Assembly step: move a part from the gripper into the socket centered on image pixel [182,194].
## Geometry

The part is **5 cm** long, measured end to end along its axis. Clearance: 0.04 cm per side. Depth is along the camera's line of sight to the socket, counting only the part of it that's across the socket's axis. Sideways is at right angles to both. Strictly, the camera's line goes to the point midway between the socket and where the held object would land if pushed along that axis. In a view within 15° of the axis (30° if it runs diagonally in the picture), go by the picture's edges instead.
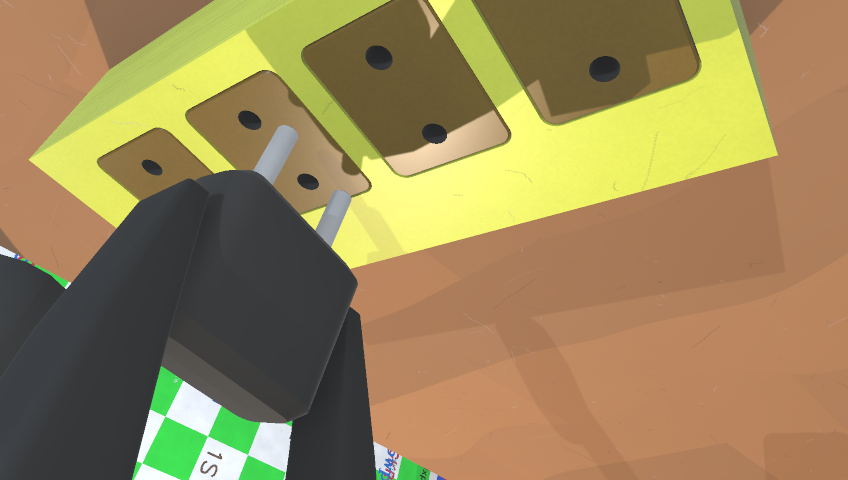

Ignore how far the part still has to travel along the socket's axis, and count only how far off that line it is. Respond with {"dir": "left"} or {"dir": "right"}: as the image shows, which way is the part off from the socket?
{"dir": "right"}
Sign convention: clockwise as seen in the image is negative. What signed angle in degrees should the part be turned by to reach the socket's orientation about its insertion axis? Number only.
4
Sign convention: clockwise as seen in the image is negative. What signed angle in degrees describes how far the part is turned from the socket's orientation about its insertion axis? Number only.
-4
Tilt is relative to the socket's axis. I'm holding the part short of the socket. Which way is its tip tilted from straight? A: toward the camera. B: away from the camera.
A
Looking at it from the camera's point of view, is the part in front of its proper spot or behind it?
front
